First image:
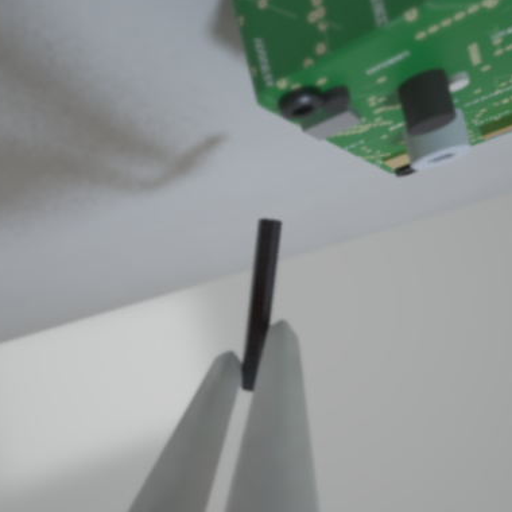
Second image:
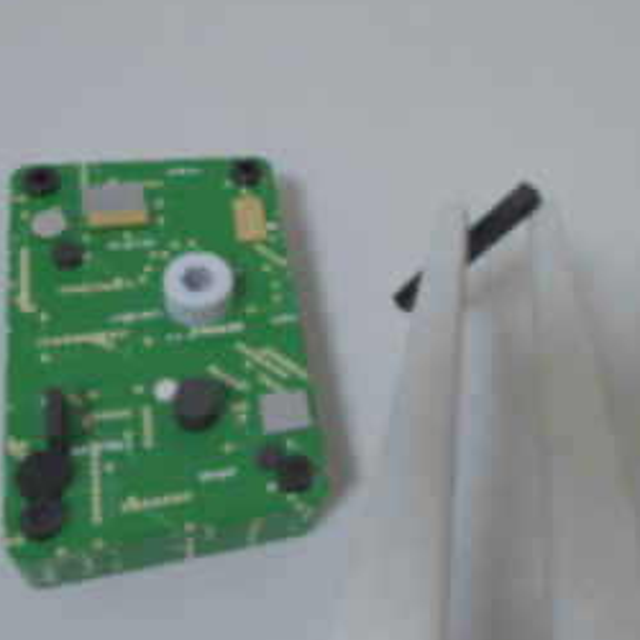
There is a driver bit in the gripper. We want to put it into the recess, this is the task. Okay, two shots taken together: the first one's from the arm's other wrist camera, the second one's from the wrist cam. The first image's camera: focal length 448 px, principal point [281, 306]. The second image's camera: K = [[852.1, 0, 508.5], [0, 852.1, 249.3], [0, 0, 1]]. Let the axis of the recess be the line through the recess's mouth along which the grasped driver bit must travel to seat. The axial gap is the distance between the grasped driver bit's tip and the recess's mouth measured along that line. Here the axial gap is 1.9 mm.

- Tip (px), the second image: [403, 301]
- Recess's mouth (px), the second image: [198, 277]
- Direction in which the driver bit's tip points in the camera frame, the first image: [0.12, -0.99, -0.10]

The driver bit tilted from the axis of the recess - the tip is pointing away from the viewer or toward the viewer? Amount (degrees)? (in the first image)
Toward, 1.3°
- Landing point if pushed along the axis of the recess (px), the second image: [401, 307]
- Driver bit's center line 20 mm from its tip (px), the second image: [465, 249]
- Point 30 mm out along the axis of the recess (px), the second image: [196, 169]

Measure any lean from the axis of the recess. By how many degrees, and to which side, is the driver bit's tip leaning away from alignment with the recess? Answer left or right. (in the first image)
21.5 degrees, right
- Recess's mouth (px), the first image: [440, 159]
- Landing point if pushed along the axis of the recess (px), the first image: [268, 210]
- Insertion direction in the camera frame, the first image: [-0.24, -0.97, -0.01]
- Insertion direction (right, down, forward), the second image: [-0.27, 0.57, 0.78]
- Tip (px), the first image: [270, 219]
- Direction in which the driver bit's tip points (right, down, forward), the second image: [-0.61, 0.48, 0.63]

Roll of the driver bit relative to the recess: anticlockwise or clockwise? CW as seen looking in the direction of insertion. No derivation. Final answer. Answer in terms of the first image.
Clockwise

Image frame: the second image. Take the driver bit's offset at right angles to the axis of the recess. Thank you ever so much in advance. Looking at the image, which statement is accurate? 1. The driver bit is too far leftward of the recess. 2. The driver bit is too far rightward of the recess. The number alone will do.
2

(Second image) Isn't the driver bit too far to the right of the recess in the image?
Yes
